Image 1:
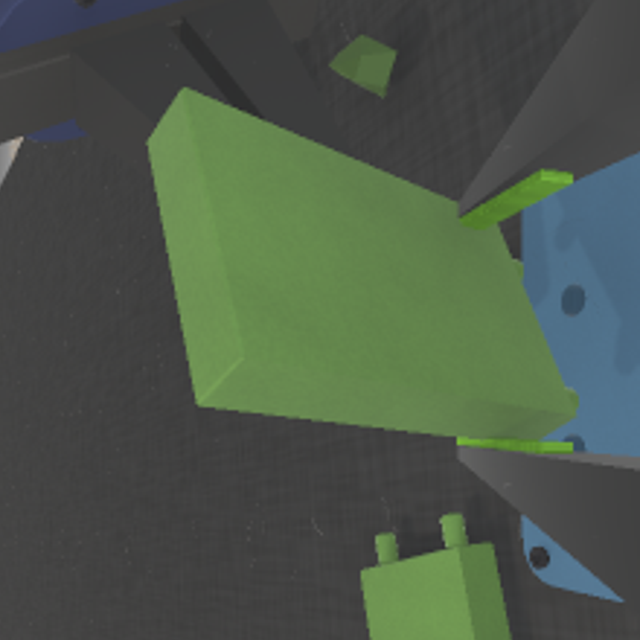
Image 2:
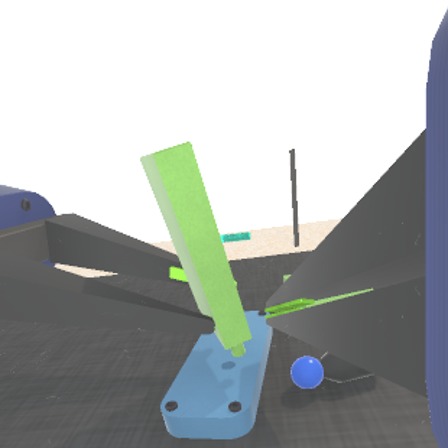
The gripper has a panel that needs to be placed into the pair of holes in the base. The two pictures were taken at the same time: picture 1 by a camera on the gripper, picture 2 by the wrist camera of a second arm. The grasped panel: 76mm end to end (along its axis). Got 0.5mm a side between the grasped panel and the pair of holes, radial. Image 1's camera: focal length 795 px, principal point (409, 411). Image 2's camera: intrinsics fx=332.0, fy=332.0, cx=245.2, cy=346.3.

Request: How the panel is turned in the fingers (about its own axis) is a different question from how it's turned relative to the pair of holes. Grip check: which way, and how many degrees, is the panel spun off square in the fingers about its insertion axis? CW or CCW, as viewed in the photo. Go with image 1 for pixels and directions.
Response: CCW 29°

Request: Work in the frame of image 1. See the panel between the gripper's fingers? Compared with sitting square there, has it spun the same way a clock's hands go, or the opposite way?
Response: It has spun the opposite way to a clock's hands, by 29°.

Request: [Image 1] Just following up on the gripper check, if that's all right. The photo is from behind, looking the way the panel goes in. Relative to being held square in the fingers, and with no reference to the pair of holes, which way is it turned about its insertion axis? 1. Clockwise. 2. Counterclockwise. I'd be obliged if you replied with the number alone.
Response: 2

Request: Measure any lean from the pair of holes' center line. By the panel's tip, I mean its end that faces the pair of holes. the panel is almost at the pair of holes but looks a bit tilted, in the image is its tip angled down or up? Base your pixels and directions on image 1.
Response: its tip is angled down.

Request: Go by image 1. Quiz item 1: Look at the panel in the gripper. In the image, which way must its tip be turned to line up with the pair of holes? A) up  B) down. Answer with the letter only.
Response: A

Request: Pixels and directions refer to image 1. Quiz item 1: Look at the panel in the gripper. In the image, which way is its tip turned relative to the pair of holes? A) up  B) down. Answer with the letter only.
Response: B

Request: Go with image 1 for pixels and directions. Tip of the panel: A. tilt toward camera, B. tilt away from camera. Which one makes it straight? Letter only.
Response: A

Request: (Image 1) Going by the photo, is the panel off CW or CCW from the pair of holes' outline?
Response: It's off 30° CCW.

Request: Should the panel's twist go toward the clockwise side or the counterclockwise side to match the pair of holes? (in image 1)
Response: clockwise

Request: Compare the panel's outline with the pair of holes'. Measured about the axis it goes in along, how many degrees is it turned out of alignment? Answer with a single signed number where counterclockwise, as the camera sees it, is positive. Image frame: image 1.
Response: +30 degrees

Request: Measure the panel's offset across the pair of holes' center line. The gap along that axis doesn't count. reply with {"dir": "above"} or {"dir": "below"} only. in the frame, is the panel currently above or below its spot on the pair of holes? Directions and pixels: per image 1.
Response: {"dir": "above"}

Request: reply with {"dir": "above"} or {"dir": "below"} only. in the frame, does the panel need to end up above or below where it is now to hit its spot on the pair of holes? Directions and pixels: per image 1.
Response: {"dir": "below"}

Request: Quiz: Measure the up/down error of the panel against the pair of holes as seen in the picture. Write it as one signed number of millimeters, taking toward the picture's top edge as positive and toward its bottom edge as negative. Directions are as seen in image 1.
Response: +7.4 mm
